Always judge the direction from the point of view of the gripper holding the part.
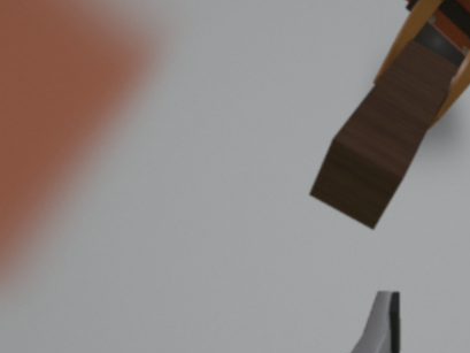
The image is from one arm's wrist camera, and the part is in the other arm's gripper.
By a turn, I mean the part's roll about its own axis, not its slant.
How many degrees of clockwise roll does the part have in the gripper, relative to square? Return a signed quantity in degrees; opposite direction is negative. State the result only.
12
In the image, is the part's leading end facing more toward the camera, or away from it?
toward
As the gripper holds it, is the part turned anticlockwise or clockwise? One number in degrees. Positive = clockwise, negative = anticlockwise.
12
